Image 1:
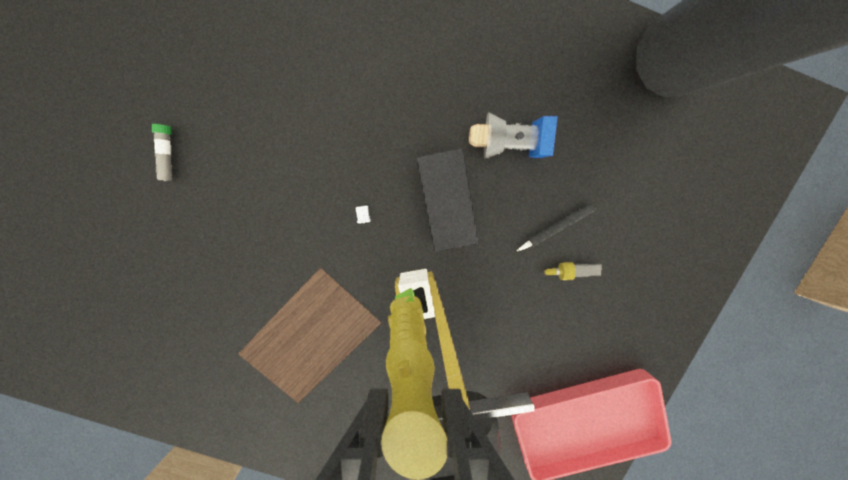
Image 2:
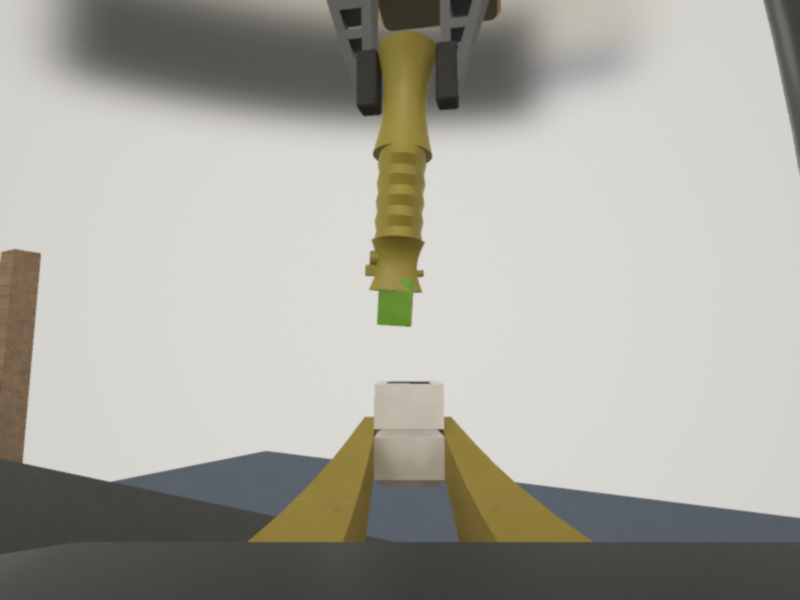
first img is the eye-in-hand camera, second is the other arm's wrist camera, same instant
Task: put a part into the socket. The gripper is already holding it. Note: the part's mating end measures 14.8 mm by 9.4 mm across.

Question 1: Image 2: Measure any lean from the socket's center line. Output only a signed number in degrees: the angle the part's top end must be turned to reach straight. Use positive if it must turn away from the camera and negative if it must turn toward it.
6
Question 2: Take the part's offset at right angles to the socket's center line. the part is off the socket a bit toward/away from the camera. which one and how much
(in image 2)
away, 7.2 mm
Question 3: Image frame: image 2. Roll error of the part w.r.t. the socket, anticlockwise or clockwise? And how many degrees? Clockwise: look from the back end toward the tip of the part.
anticlockwise, 2 deg
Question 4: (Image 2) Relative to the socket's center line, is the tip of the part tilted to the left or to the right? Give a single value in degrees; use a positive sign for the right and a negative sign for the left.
-3
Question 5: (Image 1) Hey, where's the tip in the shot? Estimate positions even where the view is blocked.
(406, 301)
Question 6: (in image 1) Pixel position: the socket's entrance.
(416, 301)
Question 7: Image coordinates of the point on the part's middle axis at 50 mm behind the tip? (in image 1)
(410, 372)
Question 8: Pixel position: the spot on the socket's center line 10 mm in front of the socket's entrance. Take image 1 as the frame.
(416, 308)
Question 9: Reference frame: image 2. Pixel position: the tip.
(393, 325)
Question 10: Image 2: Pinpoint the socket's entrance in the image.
(408, 382)
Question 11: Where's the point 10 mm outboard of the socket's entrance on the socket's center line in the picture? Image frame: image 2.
(408, 344)
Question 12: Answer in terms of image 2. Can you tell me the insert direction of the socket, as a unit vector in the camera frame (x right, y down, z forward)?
[0.00, 0.99, -0.12]
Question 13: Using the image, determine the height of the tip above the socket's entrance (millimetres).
15.4 mm
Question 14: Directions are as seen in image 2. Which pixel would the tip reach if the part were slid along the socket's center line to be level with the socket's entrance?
(393, 381)
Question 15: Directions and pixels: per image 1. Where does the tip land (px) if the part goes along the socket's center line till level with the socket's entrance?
(407, 290)
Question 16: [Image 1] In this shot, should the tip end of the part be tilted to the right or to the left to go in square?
It should be tilted to the right.
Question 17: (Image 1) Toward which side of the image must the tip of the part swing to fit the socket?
Right
